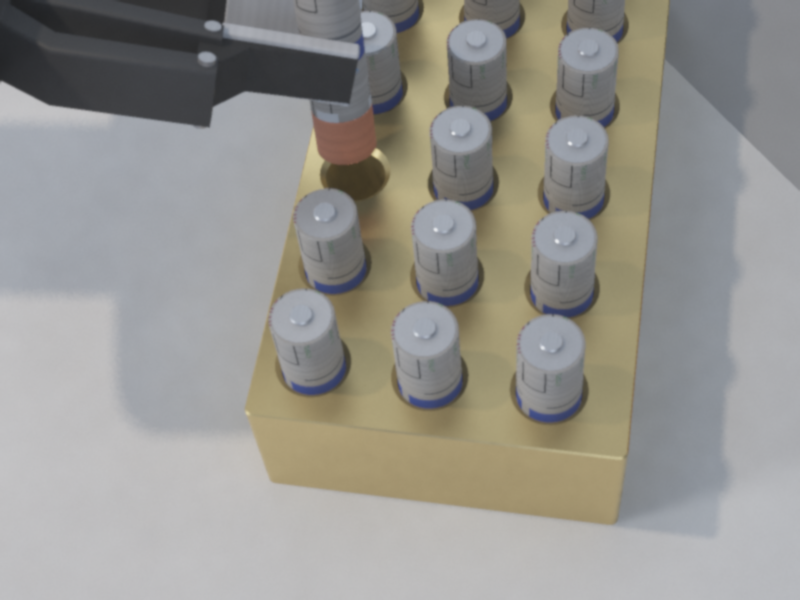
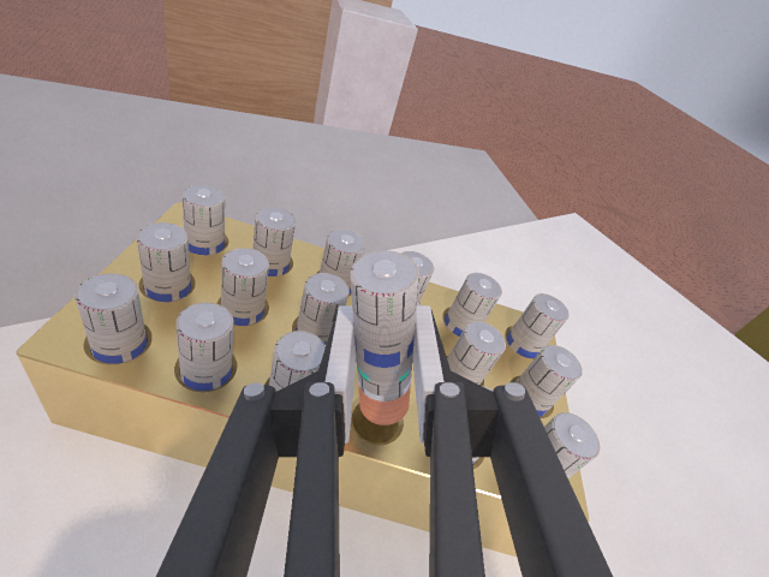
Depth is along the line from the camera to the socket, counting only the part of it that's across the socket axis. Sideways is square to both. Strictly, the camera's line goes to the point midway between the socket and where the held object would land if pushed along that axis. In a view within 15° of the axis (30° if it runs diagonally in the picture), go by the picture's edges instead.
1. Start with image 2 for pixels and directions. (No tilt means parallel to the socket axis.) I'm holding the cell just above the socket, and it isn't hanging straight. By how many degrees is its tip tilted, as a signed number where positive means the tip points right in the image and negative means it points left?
13.4°
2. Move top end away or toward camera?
away
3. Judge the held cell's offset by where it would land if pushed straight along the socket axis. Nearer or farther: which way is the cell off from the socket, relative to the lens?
Nearer
